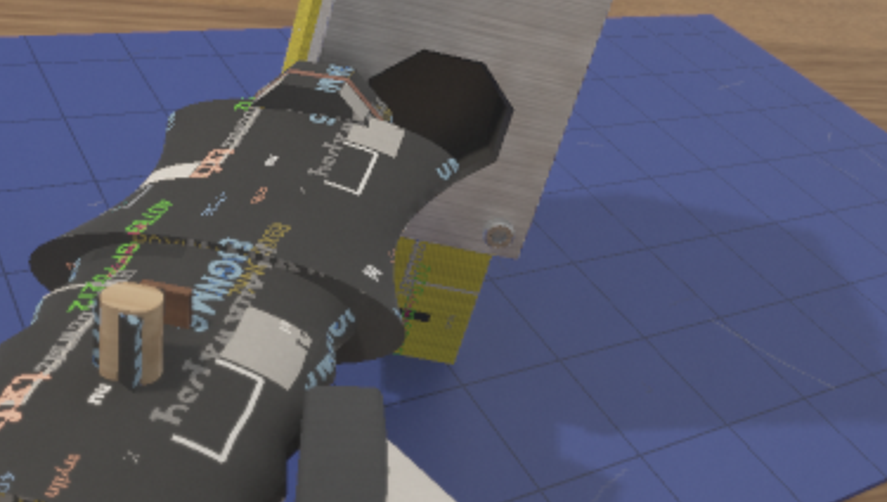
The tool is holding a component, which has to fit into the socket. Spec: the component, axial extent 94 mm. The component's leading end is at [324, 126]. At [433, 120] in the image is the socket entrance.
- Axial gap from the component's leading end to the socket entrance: 3.6 mm
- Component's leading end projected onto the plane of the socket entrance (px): [324, 115]
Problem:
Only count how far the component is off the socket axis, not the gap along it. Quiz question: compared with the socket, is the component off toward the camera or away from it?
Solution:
Toward it
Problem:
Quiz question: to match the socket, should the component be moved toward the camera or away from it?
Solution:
Away from it
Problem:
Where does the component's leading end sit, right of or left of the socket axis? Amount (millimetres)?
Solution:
Left, 18.7 mm
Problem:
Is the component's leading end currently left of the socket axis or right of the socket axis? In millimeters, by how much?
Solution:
Left, 18.7 mm
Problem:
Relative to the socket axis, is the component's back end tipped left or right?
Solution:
Left
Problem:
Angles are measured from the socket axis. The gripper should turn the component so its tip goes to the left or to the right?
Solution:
So the tip goes to the left.
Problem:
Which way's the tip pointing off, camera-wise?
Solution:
Away from the camera.
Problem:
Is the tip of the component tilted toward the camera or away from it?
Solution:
away
